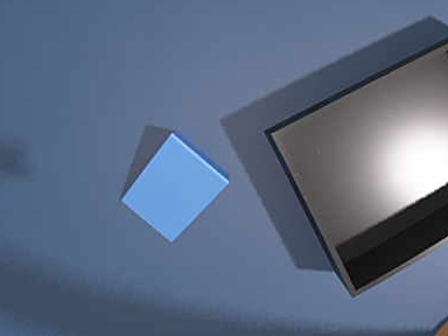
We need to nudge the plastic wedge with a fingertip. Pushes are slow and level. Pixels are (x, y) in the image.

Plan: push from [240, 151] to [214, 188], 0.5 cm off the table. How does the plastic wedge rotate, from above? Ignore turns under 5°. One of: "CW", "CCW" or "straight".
CW
